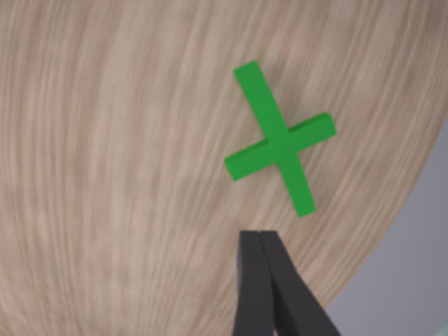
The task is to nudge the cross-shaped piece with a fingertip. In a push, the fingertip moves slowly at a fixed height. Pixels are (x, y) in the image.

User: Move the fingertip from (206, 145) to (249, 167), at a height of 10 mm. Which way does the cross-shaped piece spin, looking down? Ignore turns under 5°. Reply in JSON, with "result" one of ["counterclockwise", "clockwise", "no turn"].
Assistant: {"result": "counterclockwise"}
